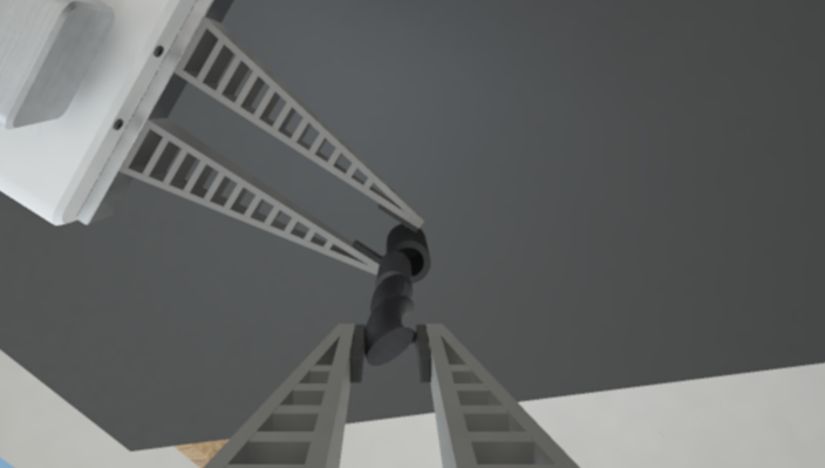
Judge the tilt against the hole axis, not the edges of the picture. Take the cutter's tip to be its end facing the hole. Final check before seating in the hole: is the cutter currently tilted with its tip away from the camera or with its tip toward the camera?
It is tilted with its tip 8° away from the camera.
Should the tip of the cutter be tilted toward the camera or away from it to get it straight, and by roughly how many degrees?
Toward the camera, 8°
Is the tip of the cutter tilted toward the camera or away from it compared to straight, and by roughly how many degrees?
Away from the camera, 8°
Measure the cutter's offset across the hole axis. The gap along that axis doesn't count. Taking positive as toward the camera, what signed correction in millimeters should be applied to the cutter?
-1.1 mm
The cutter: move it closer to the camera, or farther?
Farther
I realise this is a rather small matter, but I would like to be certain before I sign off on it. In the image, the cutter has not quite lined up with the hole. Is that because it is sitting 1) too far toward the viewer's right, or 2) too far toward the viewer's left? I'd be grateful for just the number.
2
